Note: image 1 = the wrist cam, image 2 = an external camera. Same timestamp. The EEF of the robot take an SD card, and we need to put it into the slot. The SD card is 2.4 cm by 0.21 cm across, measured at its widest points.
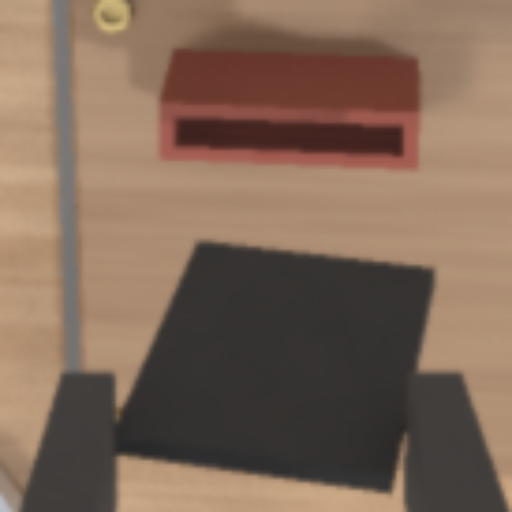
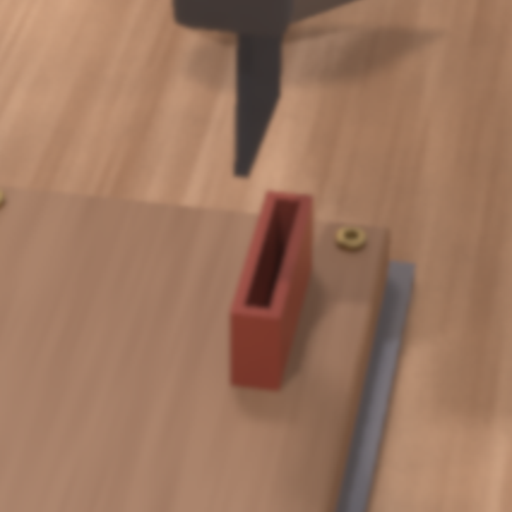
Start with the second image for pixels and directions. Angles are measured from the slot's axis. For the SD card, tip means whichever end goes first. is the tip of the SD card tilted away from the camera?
no

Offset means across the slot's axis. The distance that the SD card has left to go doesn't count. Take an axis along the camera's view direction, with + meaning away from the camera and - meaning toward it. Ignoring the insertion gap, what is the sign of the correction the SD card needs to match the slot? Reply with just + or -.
+
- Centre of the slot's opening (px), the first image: [288, 136]
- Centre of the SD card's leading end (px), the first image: [315, 261]
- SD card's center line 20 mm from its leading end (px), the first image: [276, 380]
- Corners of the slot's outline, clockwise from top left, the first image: [173, 116], [404, 125], [403, 156], [173, 147]
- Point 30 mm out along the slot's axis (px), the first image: [269, 286]
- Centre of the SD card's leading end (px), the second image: [258, 136]
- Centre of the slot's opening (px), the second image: [272, 251]
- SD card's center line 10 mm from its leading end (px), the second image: [259, 70]
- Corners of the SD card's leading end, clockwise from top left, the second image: [266, 96], [281, 97], [249, 179], [233, 177]
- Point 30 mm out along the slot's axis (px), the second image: [273, 78]
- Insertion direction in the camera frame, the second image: [0.03, 0.76, 0.65]
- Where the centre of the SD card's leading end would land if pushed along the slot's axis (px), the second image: [258, 268]
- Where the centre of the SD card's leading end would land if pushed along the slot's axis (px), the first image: [324, 149]

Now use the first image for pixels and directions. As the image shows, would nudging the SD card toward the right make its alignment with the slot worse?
Yes
